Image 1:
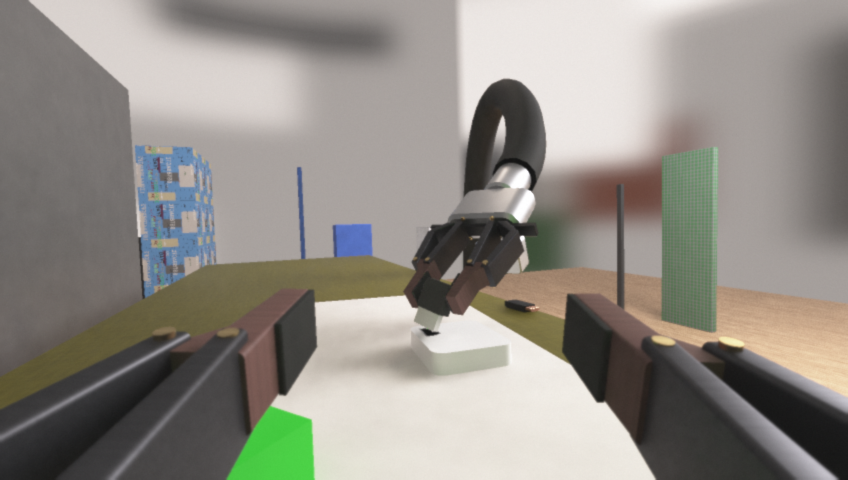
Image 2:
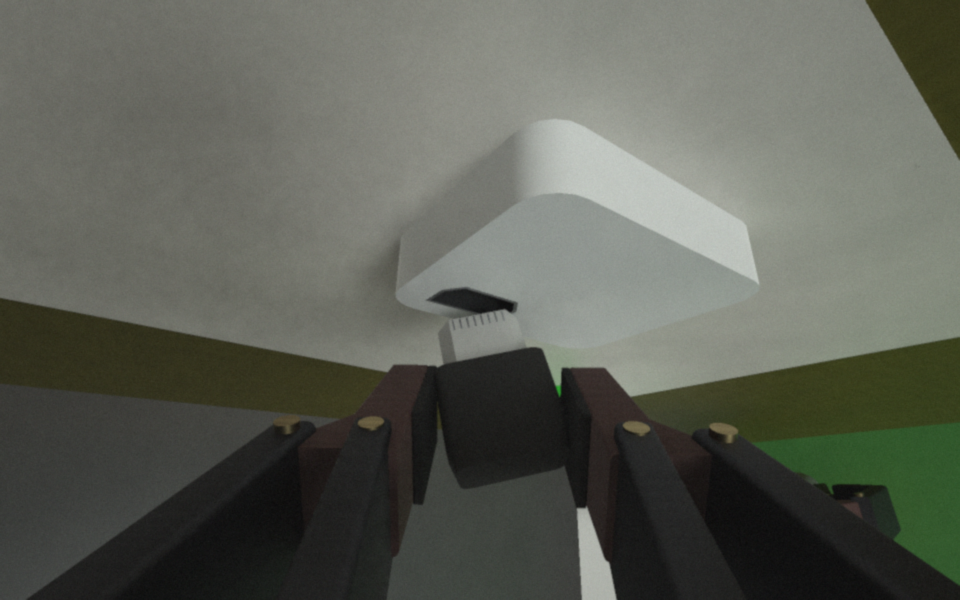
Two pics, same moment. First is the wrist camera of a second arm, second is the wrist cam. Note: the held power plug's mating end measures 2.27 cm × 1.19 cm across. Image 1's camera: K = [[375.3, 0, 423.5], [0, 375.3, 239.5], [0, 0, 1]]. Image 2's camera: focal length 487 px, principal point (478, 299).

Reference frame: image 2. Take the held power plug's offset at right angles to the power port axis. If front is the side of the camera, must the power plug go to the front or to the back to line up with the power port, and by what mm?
To the front, 4.8 mm.
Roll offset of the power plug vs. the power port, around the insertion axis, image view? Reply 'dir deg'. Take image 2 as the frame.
ccw 35.8
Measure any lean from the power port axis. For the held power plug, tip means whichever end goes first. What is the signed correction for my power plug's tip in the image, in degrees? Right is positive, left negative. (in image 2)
12.6°
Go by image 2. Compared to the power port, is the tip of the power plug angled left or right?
Left.
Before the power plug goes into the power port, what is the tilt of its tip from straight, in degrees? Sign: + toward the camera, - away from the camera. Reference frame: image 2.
-18.3°
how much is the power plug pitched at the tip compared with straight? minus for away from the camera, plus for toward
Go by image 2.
-18.3°
